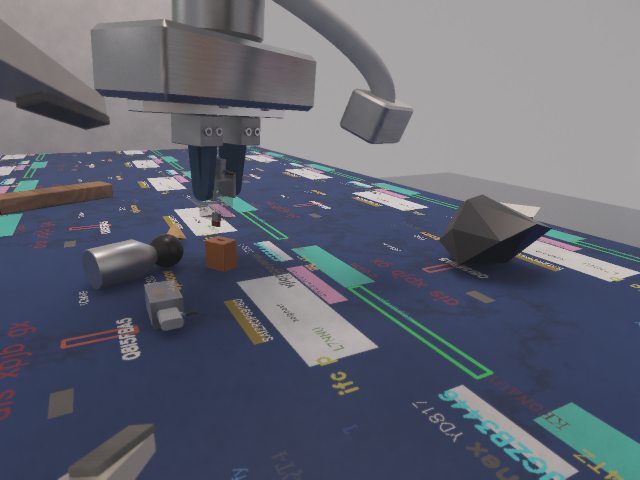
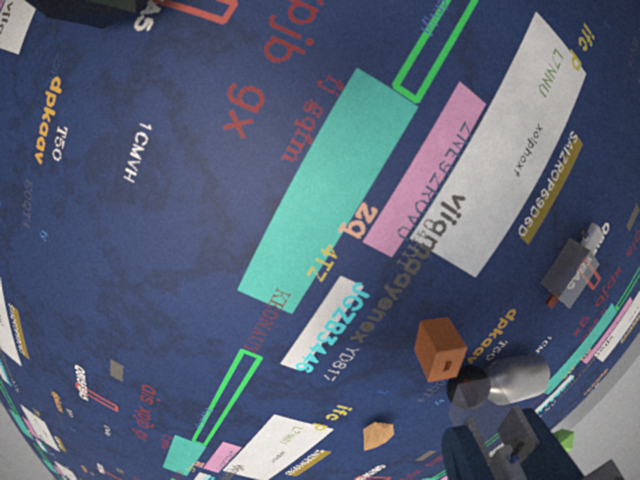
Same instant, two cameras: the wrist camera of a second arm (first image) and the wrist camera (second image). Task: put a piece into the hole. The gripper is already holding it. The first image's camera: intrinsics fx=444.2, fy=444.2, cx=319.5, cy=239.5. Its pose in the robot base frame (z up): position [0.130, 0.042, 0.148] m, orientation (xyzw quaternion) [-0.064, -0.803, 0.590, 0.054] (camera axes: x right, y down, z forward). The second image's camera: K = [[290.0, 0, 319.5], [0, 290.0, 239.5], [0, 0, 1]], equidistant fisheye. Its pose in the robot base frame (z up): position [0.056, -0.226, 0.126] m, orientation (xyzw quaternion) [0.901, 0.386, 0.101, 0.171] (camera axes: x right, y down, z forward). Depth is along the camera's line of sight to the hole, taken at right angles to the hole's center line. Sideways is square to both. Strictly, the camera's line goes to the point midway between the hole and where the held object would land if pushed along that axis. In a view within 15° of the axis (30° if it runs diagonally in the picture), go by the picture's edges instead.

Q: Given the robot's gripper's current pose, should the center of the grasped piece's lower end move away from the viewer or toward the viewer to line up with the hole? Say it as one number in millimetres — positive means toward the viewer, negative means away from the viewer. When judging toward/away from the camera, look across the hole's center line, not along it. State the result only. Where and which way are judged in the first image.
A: -2.0

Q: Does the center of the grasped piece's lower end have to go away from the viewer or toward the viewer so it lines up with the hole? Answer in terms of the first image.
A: Away

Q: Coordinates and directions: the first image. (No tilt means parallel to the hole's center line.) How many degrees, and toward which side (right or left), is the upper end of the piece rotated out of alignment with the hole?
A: 5° to the right

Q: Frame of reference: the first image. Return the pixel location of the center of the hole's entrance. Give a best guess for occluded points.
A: (220, 240)

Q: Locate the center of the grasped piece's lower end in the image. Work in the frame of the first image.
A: (215, 226)

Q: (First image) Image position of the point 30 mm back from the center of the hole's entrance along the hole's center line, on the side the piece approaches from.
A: (217, 194)

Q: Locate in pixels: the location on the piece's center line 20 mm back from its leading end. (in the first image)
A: (216, 195)

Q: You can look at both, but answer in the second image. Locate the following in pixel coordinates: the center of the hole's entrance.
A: (447, 365)

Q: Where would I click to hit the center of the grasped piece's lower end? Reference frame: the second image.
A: (465, 384)

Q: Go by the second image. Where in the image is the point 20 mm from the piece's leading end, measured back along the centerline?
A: (486, 427)

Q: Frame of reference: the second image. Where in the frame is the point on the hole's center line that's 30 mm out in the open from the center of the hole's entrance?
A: (479, 430)

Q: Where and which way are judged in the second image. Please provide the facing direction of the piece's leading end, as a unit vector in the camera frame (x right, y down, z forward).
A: [0.02, -0.32, 0.95]

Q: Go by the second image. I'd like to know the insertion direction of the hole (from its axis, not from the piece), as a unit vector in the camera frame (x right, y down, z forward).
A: [-0.05, -0.39, 0.92]

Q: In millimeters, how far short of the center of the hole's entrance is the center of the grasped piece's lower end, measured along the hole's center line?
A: 10.1 mm

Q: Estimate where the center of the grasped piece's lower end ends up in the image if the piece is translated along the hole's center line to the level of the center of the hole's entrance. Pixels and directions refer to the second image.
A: (455, 365)

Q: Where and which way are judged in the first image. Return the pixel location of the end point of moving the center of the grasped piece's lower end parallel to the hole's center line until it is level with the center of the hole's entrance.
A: (216, 241)
